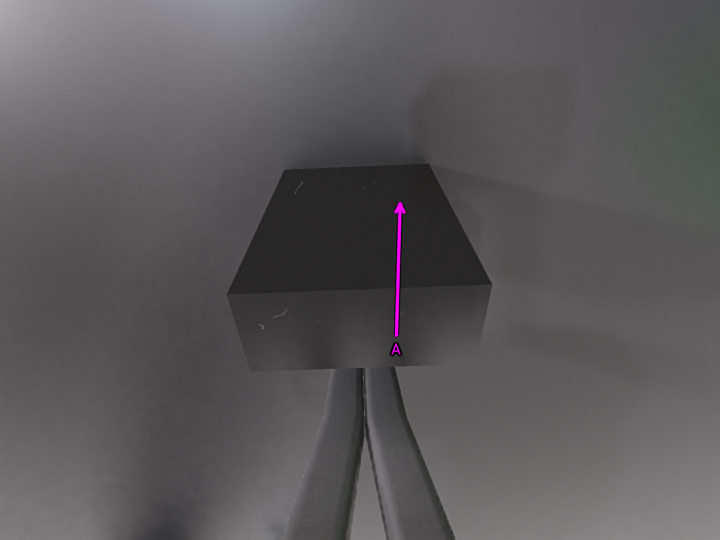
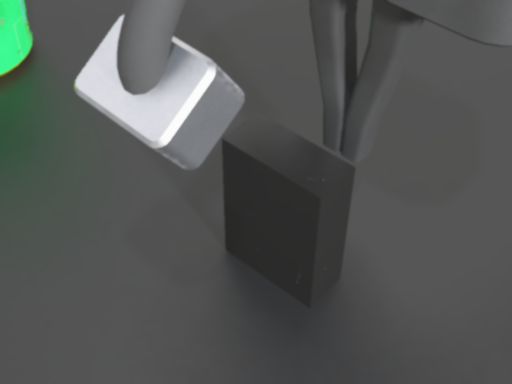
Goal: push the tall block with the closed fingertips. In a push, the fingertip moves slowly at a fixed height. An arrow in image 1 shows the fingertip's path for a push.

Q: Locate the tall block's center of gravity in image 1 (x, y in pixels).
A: [358, 245]
